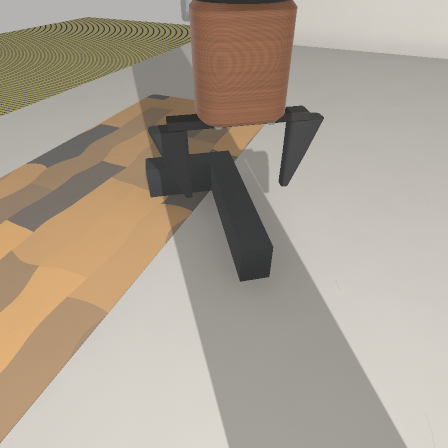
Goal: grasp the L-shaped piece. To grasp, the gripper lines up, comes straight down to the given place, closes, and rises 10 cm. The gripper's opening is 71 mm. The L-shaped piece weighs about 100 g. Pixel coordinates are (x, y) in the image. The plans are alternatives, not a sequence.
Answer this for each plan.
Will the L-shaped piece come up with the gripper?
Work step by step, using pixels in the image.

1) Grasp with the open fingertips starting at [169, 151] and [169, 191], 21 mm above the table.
Way in: clear.
The fingers overlap it by 8 mm from their tips.
Width at the pads: 21 mm
Once gripped, the pads press on it head-on.
Weight: about 100 g
Center of mass: [215, 195], 53 mm horizontally from the middle of where it's gripped
The pads can hold that.
Answer: Yes

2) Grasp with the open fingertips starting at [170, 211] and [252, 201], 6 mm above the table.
Way in: clear.
The fingers overlap it by 23 mm from their tips.
Width at the pads: 20 mm
Once gripped, the pads press on it head-on.
Weight: about 100 g
Center of mass: [215, 195], 11 mm horizontally from the middle of where it's gripped
The pads can hold that.
Answer: Yes
